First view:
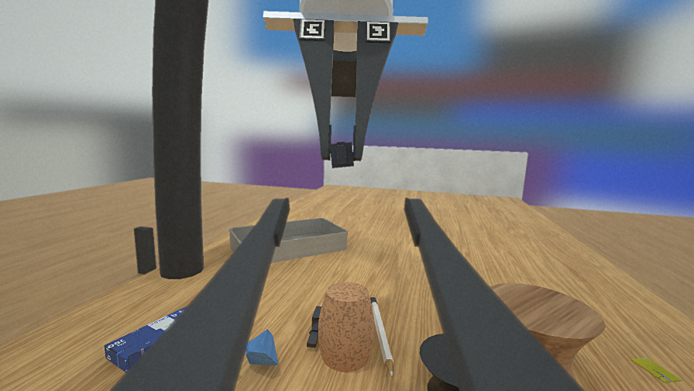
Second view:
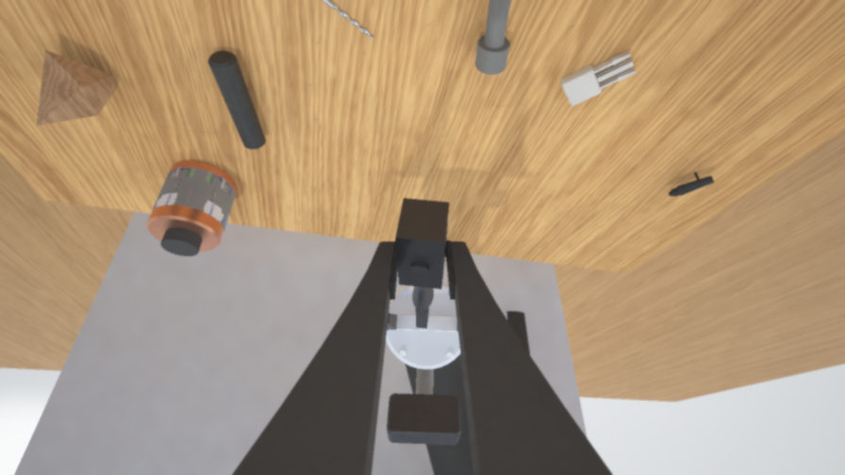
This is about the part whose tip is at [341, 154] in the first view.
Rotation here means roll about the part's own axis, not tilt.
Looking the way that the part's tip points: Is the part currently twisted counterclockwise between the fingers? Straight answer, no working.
no
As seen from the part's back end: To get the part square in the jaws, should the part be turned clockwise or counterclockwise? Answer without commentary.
counterclockwise
